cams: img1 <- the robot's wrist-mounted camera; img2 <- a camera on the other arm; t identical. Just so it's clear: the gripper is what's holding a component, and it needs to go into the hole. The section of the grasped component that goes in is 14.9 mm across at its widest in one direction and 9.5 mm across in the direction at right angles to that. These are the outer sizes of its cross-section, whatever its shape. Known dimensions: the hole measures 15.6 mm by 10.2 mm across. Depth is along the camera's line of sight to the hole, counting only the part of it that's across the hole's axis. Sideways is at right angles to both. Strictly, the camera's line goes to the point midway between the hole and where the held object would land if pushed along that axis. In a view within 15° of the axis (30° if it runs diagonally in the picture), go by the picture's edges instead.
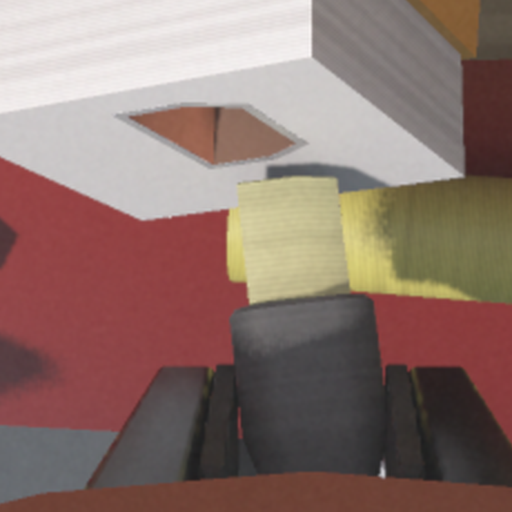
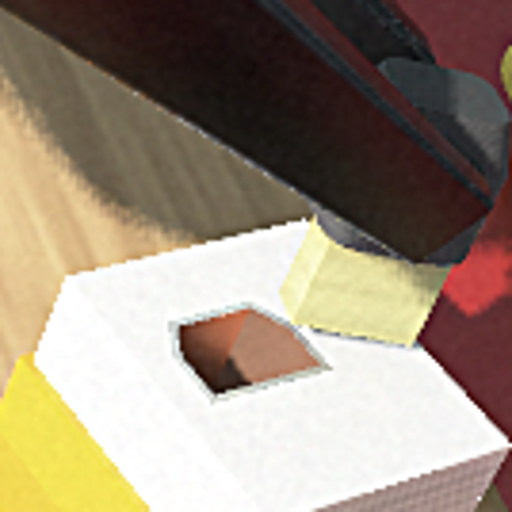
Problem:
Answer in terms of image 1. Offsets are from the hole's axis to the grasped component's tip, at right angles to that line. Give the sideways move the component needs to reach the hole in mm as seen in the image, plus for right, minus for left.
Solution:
-6.4 mm
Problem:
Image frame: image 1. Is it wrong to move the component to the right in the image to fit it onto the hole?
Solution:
Yes
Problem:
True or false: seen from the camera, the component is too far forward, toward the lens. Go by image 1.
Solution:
False
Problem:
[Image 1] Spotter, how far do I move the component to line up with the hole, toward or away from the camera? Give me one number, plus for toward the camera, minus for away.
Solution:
+12.1 mm
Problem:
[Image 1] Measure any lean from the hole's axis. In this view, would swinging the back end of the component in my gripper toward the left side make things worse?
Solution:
No
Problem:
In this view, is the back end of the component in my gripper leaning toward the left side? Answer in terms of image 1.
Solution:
No
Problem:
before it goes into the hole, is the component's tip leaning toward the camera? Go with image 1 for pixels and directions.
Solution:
yes
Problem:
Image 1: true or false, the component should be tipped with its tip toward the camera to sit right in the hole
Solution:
false
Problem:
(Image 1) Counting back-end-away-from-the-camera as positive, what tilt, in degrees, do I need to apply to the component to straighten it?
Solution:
-3 degrees
